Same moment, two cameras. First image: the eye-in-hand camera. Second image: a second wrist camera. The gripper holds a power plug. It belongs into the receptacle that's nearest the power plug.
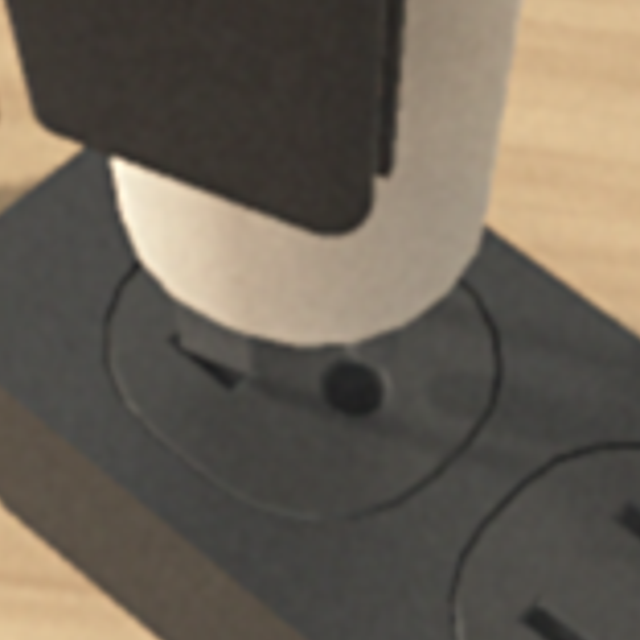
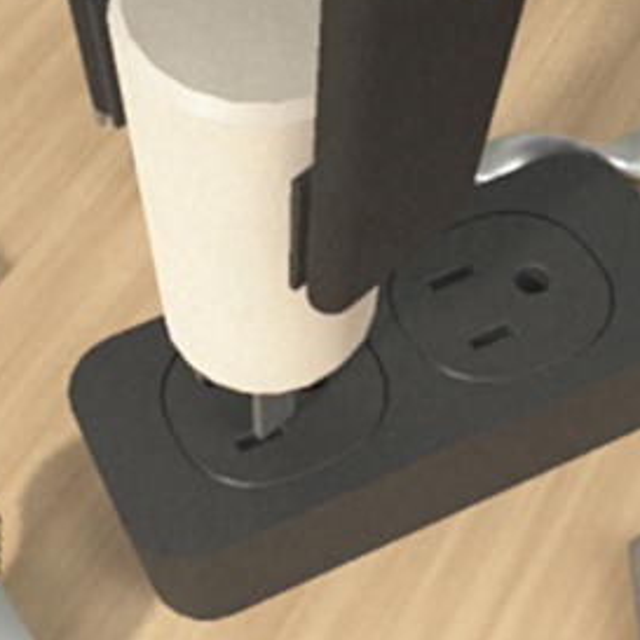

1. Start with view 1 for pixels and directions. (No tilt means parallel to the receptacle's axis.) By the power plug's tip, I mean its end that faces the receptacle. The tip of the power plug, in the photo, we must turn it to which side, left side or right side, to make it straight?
left
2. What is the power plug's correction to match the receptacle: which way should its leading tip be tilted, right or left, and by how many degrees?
Left, 3 degrees
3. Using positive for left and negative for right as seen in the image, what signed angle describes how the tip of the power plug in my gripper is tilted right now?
-3°
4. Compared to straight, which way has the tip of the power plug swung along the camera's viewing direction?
Away from the camera
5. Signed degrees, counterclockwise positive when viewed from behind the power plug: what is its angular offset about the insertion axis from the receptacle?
+18
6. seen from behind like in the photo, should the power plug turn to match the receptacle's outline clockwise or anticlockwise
clockwise
